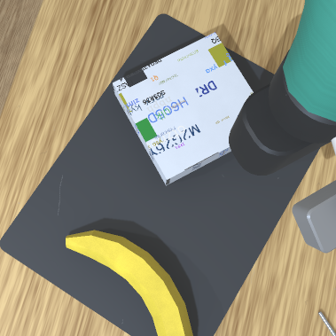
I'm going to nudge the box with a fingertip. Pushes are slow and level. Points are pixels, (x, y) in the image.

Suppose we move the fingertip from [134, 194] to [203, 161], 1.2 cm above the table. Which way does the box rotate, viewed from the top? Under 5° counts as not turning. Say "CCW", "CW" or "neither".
CCW
